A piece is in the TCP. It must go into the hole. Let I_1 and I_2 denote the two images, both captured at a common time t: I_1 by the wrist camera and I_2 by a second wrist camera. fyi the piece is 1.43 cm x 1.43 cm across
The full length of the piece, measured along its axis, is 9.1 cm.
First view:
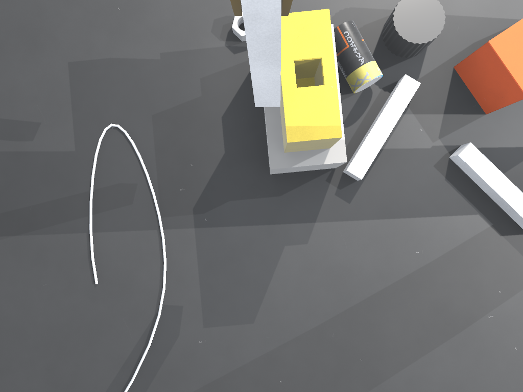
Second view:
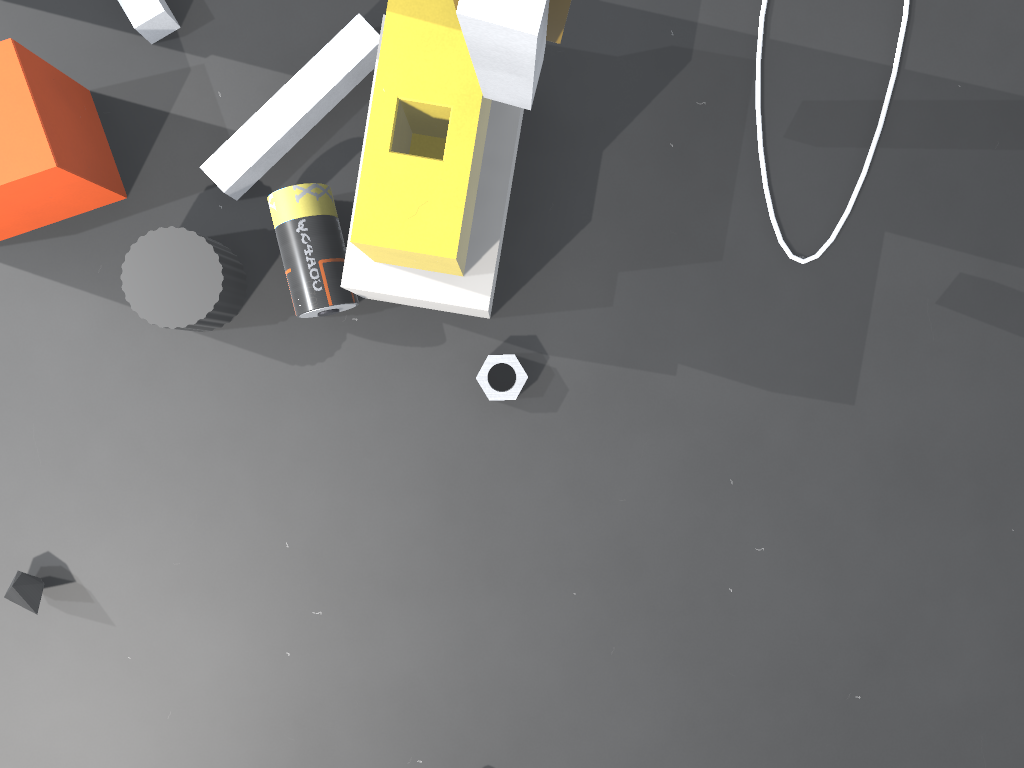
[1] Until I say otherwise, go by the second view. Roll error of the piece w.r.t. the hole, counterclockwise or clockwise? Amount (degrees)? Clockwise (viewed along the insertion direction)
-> clockwise, 5 degrees
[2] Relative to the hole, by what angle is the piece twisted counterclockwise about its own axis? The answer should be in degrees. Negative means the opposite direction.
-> -5
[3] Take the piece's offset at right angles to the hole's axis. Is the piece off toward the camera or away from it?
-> away
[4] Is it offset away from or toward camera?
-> Away
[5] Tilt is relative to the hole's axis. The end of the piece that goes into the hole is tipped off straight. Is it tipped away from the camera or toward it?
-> away
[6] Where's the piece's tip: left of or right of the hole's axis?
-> right
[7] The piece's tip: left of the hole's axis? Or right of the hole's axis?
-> right
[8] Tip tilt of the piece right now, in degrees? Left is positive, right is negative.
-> -3°
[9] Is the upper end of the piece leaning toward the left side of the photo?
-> Yes
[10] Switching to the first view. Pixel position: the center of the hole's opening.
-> (308, 72)
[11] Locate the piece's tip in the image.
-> (267, 95)
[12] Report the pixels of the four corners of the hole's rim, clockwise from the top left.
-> (294, 61), (321, 58), (323, 84), (296, 87)
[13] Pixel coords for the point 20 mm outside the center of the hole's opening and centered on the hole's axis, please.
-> (312, 59)
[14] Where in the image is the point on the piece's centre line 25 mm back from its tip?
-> (266, 70)
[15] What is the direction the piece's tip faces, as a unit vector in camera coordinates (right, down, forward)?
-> [0.05, 0.23, 0.97]
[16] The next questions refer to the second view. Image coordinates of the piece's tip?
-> (513, 78)
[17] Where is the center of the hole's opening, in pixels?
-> (420, 128)
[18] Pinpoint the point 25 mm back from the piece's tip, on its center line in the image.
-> (512, 61)
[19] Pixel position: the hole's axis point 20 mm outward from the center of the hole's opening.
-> (412, 105)
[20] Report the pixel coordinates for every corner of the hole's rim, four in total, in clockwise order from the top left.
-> (399, 98), (451, 107), (442, 159), (390, 150)
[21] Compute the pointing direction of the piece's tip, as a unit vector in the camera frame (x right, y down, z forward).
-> [0.01, -0.24, 0.97]
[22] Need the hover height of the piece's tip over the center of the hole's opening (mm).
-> 12.4 mm
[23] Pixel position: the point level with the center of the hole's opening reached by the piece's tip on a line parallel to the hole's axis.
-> (512, 94)
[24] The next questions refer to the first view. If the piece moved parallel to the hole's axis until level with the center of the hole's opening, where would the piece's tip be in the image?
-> (267, 101)
